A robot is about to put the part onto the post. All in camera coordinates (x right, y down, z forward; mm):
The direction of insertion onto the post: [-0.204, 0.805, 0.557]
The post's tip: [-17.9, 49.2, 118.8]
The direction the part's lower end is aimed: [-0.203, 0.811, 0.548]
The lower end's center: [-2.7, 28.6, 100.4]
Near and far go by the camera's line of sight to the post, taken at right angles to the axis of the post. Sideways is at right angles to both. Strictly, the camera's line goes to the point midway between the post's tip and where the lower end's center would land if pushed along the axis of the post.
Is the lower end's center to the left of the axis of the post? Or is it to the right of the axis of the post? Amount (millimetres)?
9.7 mm right
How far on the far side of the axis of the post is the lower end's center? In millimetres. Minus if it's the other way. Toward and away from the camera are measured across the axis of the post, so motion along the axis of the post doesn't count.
-2.1
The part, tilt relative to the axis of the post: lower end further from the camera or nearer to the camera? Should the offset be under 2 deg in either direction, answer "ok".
ok
